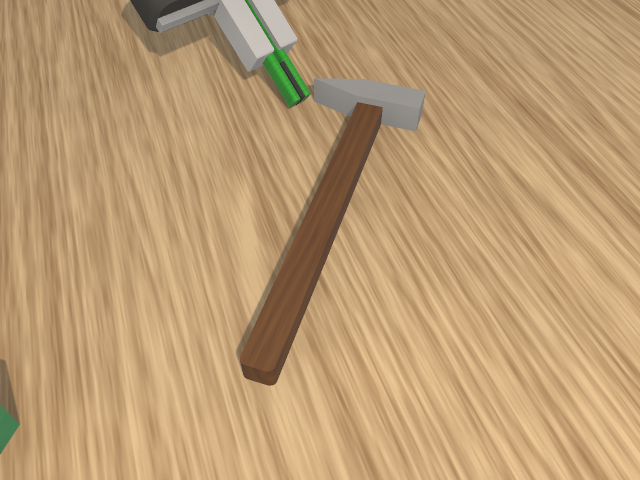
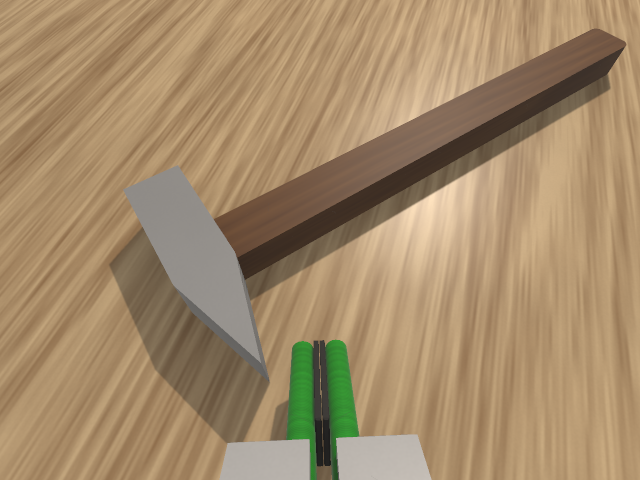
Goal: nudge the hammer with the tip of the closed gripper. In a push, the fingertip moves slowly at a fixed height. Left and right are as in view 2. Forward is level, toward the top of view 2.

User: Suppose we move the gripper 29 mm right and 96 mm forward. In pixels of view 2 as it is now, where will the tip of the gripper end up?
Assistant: [385, 142]

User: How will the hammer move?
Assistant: It slides, and turns counterclockwise by about 15° (seen from above).
